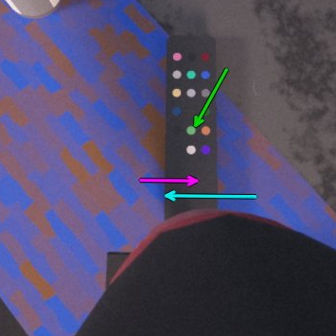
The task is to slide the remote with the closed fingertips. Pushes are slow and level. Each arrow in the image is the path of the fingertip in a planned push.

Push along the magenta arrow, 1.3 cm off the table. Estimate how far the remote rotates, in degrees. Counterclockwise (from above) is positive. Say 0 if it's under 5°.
18
